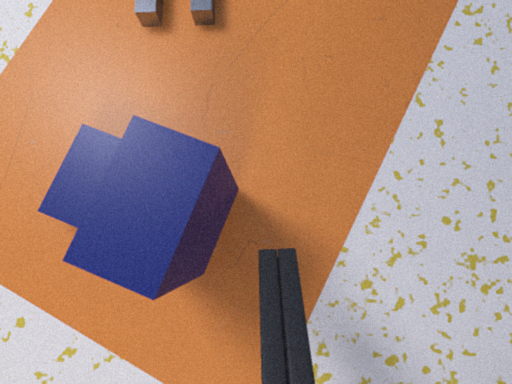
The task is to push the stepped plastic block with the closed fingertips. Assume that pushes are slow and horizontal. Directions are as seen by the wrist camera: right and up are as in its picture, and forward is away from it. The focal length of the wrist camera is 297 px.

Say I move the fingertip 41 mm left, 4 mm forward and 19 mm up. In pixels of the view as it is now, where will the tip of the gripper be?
(161, 210)

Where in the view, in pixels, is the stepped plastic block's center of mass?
(156, 205)

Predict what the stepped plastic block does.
It slides along with almost no turn.
